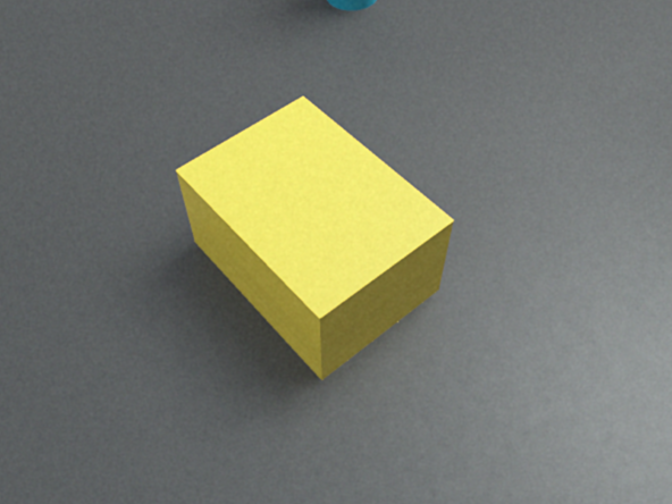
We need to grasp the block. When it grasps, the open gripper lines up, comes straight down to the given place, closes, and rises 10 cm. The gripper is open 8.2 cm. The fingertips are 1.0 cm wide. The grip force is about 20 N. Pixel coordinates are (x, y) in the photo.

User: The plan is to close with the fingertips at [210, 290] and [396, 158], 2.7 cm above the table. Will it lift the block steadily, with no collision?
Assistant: Yes.
